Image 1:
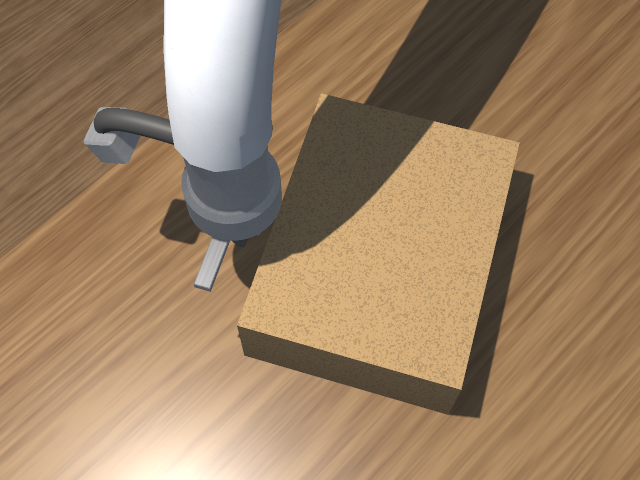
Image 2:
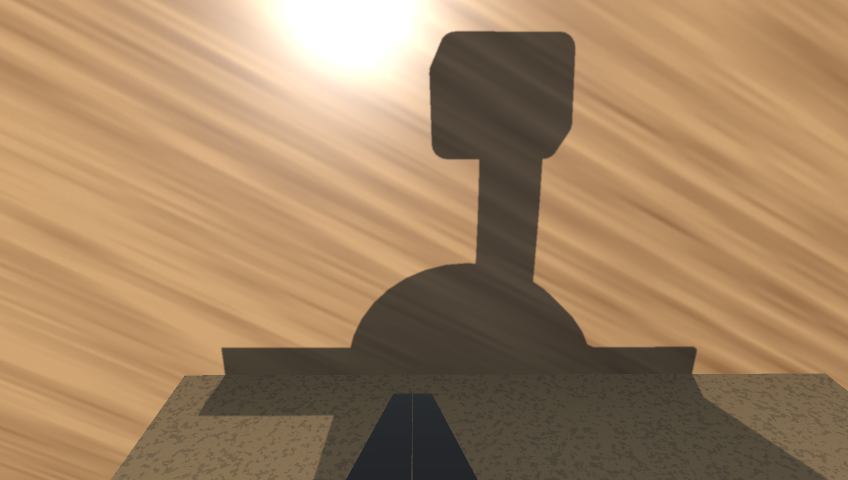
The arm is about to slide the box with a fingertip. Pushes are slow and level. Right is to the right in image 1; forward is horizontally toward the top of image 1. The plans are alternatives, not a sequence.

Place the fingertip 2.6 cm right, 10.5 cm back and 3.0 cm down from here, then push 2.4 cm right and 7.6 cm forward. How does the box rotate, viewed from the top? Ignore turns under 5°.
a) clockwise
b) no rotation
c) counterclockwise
a

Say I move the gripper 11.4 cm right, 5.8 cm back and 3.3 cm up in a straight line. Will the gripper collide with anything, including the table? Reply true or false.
true

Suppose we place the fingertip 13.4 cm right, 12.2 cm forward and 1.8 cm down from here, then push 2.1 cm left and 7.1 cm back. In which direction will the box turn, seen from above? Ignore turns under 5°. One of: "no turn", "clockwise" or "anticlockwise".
no turn

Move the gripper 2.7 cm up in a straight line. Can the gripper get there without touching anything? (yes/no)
yes

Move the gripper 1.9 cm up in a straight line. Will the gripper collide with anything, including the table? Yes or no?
No

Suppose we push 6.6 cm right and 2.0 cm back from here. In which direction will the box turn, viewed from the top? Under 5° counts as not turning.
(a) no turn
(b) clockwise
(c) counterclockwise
c

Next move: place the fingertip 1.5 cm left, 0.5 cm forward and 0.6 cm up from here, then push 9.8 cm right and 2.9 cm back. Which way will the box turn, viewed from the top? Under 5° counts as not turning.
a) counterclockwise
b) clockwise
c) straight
a

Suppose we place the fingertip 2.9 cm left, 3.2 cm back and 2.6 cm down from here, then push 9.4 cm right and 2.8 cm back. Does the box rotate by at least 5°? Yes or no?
Yes

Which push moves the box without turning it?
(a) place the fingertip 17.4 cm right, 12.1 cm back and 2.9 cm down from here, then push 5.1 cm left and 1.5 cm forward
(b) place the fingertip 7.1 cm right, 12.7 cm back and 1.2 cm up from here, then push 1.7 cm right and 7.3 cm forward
(b)

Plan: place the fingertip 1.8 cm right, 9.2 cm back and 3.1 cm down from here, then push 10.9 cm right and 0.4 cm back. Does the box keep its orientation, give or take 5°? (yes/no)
no

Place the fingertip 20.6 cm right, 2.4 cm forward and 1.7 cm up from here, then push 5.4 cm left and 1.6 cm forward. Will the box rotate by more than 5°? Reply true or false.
true

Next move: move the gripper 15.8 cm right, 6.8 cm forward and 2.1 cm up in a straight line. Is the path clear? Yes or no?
No
